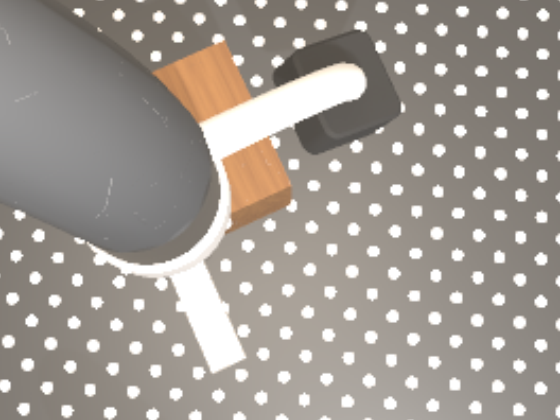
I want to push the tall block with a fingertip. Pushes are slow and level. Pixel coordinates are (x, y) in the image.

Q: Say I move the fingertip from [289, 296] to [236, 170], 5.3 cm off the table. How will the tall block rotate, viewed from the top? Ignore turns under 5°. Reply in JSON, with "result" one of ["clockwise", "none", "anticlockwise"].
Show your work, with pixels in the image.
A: In the image, it goes mostly up.
The center of mass is at [223, 142]. Projected to the push's height, it's at [222, 136].
The push's line passes through the center of mass.
Pushing up, through the center of mass, slides it with almost no turn.
Answer: {"result": "none"}
